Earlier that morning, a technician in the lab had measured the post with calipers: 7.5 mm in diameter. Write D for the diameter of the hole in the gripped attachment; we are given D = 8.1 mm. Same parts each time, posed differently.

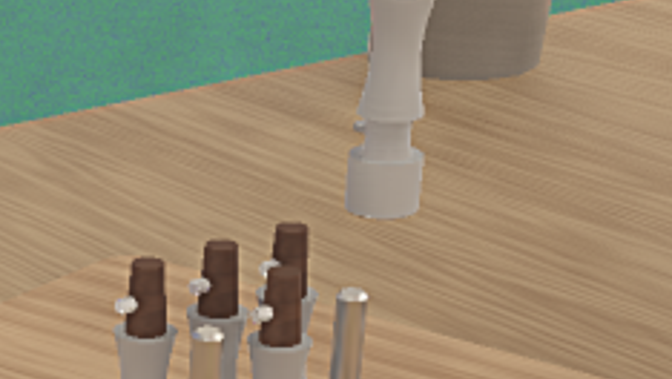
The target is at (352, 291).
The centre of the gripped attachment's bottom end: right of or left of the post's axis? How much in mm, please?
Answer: right, 4.7 mm

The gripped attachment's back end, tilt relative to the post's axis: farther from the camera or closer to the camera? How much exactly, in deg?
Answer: 0°

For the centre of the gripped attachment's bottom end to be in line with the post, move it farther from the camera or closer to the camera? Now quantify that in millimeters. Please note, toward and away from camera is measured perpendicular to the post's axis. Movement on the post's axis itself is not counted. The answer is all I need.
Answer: closer, 2.8 mm

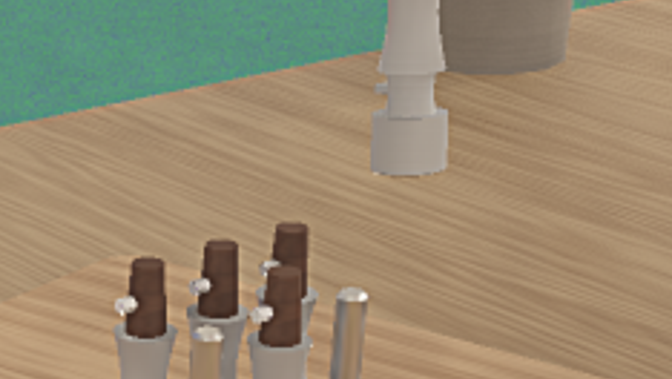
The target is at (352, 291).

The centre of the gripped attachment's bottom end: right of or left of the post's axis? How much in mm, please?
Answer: right, 9.9 mm

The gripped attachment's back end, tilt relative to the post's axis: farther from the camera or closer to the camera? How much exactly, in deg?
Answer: farther, 6°

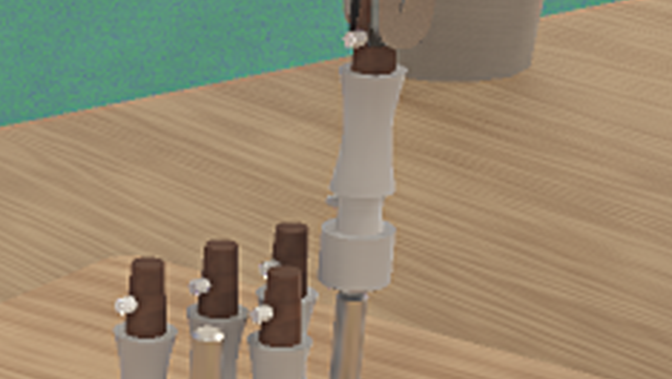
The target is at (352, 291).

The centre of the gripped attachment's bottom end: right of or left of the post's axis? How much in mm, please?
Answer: 0.0 mm

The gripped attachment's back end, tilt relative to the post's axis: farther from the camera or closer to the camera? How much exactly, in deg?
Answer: 0°

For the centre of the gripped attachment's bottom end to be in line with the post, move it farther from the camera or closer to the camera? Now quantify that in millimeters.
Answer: 0.0 mm
